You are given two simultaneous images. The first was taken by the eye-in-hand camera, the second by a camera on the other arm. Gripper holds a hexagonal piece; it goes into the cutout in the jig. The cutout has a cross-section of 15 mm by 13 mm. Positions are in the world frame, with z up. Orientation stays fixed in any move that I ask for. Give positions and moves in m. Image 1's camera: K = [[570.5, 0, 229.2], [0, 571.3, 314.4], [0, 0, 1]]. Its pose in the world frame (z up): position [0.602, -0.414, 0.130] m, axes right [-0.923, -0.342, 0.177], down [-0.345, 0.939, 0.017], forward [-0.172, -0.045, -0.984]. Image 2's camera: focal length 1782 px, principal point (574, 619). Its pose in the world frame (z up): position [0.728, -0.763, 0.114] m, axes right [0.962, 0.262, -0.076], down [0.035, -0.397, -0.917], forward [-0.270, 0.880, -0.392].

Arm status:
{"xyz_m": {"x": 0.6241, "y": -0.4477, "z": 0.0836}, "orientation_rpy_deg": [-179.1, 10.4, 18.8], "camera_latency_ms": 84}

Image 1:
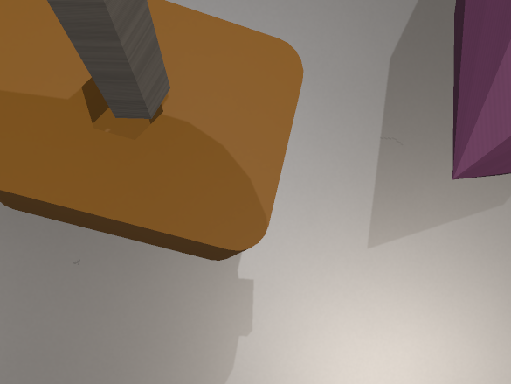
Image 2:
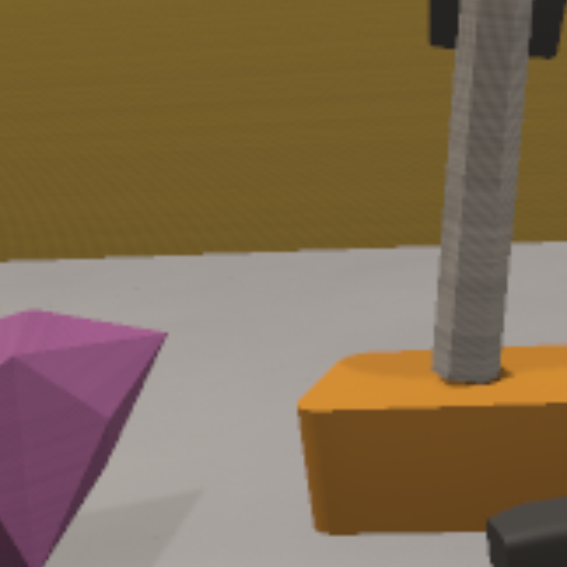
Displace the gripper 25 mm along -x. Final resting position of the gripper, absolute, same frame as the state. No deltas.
{"x": 0.5991, "y": -0.4477, "z": 0.0836}
